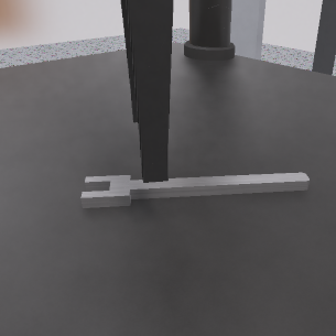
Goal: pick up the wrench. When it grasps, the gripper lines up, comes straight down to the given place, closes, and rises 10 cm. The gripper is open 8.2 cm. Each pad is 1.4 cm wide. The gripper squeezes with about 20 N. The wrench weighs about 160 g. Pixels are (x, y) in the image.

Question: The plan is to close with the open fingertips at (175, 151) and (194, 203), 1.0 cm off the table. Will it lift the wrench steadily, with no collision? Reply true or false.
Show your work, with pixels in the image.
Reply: Way in: clear.
Between the pads: nothing. They close 0.2 cm short of it.
Answer: false
